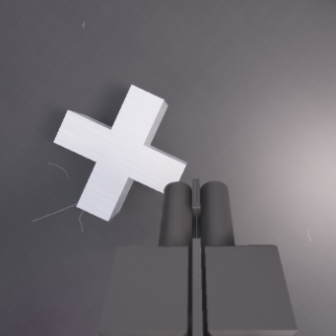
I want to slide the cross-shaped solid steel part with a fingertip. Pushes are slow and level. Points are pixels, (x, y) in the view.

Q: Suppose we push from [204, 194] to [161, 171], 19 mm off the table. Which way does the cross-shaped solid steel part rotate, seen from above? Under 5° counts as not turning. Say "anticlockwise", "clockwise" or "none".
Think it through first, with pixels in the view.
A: In the view, it goes mostly left.
The center of mass is at [125, 153].
The push's line passes through the center of mass.
Pushing left, through the center of mass, slides it with almost no turn.
Answer: none
